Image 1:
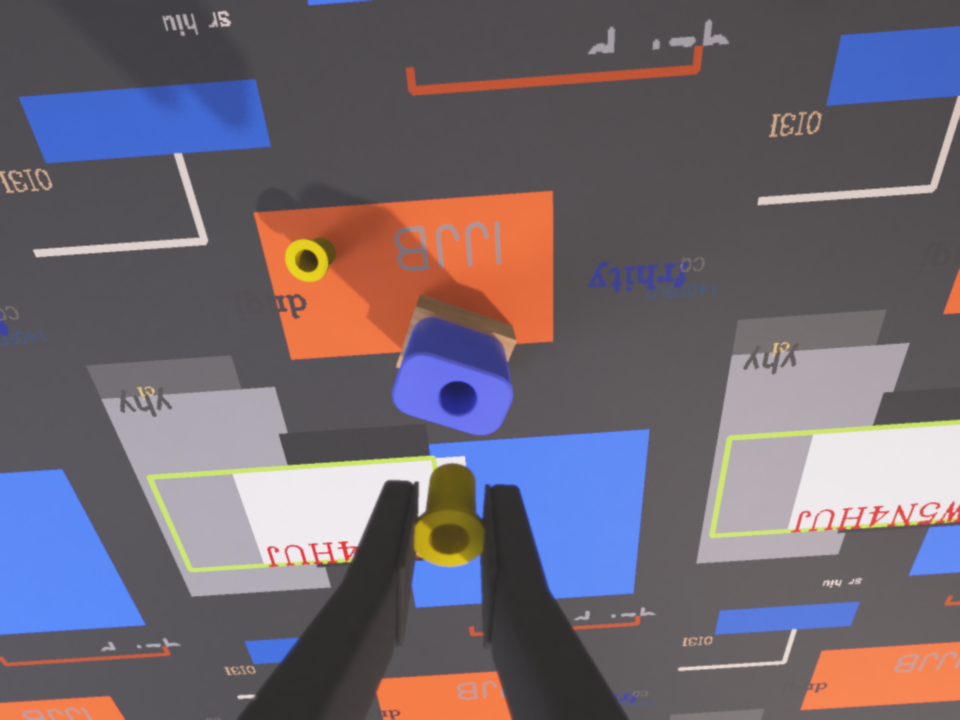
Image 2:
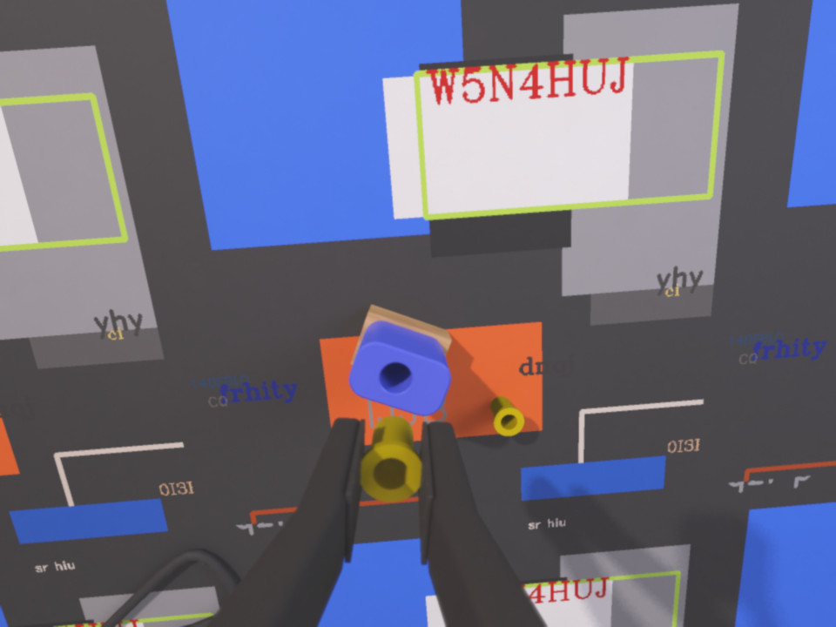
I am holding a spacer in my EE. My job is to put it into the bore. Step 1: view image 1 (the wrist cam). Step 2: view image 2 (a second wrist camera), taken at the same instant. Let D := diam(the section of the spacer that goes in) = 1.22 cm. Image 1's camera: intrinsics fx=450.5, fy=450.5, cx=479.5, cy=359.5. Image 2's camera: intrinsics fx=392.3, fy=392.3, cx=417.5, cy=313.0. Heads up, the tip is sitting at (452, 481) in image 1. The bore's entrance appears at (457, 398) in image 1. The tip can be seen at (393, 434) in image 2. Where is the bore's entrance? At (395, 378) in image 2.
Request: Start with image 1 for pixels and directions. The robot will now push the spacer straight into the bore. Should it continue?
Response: Yes. It's lined up and straight, so guide it straight in.

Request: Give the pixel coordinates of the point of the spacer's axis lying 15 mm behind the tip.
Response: (450, 524)

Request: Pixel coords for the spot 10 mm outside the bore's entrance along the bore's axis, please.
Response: (456, 413)

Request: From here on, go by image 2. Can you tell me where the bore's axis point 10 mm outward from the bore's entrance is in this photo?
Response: (395, 388)

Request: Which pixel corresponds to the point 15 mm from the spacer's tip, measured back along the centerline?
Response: (391, 463)

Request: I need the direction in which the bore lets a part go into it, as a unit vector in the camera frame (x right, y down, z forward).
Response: [-0.03, -0.21, 0.98]

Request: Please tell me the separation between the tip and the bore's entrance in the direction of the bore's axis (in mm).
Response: 45.3 mm

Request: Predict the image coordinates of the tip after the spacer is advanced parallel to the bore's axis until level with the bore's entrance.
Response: (396, 378)

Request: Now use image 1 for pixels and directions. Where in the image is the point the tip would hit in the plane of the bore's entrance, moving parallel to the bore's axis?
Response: (457, 398)

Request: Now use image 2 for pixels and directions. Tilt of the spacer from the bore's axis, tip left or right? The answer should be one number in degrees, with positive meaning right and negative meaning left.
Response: 0
